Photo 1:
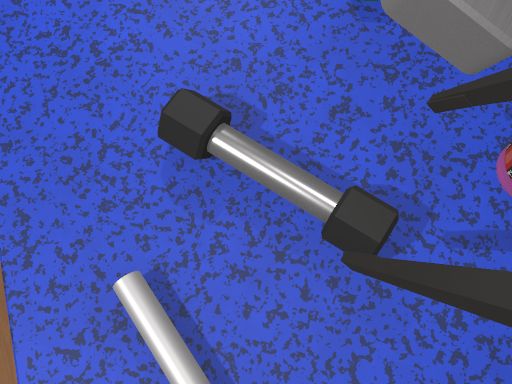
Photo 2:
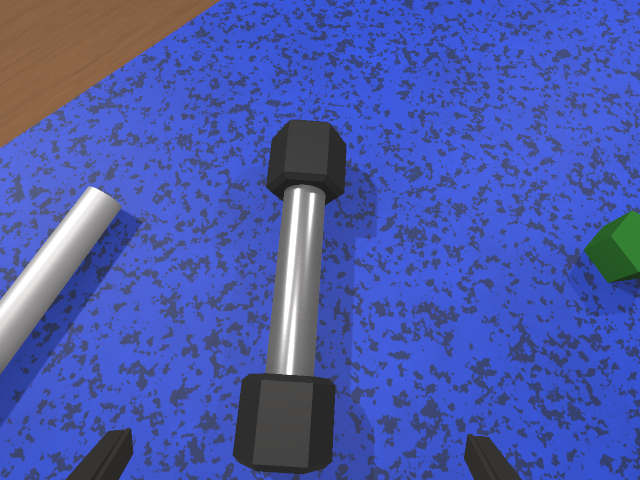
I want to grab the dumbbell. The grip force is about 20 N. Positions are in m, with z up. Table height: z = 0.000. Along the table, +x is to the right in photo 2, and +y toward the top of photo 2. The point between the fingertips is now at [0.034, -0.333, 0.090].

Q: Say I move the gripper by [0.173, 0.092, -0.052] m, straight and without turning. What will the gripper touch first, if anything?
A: Nothing

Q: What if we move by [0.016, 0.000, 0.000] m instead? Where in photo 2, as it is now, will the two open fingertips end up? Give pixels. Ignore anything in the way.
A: [186, 440] and [515, 445]

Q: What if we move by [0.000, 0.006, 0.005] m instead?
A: [129, 421] and [468, 427]

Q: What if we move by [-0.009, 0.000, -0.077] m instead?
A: [177, 422] and [388, 426]

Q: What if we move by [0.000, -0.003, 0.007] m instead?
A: [122, 455] and [474, 460]

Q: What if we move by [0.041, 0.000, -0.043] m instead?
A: [275, 427] and [522, 432]

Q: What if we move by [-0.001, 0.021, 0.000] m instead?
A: [141, 368] and [455, 375]
